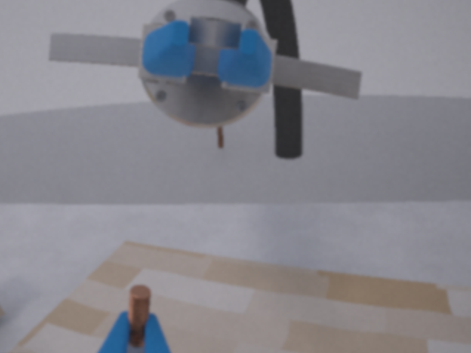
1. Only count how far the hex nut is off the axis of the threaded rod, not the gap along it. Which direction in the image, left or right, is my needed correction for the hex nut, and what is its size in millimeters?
Left, 10 mm
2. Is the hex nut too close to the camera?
Yes.
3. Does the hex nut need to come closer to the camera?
No.
